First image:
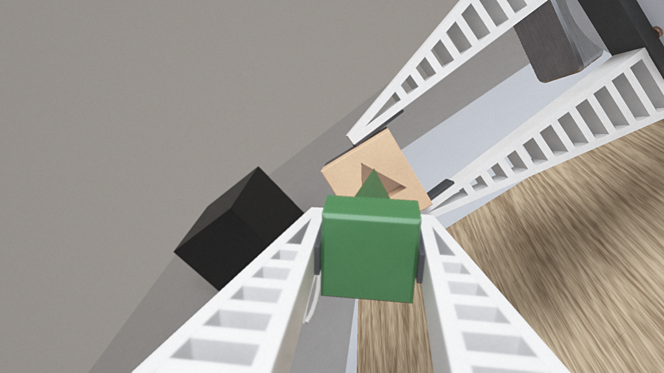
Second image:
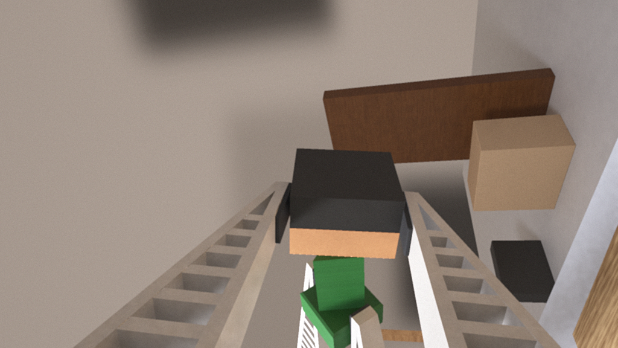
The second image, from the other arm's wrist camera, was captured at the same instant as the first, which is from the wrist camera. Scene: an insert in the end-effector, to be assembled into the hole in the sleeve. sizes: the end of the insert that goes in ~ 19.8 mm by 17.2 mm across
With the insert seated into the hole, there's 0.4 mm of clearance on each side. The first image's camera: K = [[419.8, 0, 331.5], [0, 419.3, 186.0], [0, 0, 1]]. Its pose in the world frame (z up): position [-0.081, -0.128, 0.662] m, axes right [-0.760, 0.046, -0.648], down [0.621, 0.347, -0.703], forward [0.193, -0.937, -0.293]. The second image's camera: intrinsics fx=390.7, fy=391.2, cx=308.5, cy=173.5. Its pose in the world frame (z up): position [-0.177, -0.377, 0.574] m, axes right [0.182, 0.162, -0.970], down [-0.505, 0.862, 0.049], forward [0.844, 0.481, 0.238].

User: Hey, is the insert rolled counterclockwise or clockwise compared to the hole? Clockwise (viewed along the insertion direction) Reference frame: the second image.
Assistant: Clockwise

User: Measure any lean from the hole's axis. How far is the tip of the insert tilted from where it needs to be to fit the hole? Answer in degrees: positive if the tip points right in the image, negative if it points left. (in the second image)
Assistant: -6°

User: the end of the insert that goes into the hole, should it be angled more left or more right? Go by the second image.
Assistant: right

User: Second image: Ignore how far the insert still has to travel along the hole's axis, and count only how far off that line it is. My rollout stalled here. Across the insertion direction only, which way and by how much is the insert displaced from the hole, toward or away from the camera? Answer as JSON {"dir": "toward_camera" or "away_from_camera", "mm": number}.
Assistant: {"dir": "away_from_camera", "mm": 2}

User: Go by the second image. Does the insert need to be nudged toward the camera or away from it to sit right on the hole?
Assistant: Toward it

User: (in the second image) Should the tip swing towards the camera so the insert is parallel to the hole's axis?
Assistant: No

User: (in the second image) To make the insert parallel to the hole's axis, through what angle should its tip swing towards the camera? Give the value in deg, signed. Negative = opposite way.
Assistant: -7

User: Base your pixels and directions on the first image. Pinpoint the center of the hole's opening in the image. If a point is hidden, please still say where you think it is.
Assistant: (376, 188)

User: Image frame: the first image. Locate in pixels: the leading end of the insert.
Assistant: (372, 196)

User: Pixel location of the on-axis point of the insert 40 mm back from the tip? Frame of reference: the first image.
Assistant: (369, 247)

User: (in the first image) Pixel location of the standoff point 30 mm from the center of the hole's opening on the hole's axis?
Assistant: (378, 206)

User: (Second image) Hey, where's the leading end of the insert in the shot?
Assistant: (337, 247)

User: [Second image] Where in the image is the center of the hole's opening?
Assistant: (340, 226)

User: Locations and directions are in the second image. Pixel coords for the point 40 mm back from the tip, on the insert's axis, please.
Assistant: (341, 307)

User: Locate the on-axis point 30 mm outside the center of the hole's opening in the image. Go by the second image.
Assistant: (335, 283)

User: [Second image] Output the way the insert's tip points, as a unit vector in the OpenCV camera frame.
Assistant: [-0.09, -0.79, -0.60]

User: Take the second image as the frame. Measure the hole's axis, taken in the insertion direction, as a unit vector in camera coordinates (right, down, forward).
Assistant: [0.03, -0.86, -0.52]

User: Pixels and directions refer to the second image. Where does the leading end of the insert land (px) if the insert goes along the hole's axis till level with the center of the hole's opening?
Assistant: (339, 223)

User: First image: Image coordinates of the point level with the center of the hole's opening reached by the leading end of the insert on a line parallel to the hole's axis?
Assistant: (371, 189)

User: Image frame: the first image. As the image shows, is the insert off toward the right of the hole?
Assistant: No

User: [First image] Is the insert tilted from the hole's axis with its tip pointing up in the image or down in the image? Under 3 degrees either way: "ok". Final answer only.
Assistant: Up

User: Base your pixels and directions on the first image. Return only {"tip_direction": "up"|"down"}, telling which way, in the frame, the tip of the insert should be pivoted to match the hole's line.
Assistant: {"tip_direction": "down"}
